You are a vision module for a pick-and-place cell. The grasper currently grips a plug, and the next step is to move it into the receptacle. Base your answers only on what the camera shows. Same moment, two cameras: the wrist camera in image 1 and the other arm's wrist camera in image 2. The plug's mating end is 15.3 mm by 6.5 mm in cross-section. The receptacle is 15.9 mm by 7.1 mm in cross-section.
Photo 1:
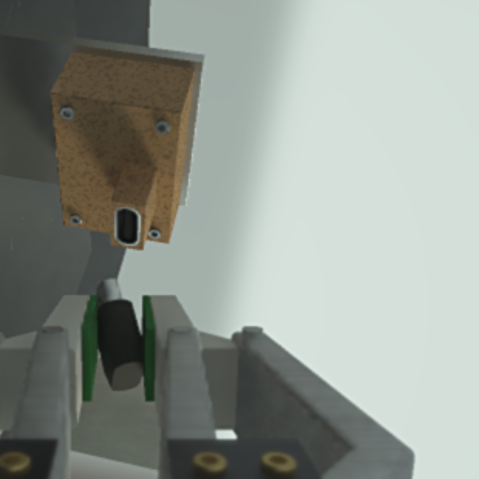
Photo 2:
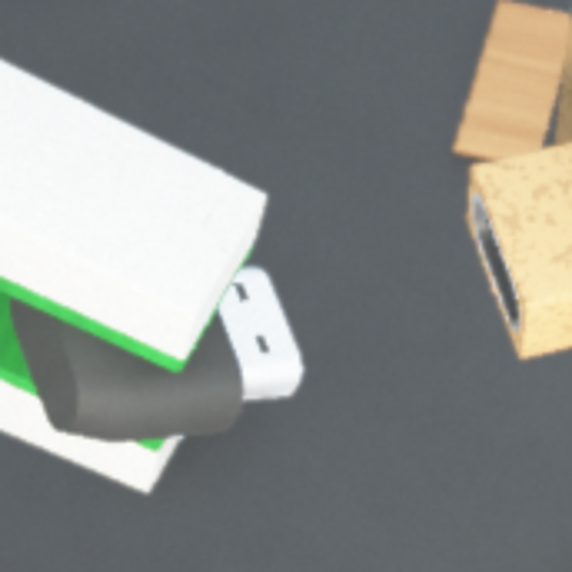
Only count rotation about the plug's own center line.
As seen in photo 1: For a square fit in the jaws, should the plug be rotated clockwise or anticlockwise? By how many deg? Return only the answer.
Anticlockwise, 6°
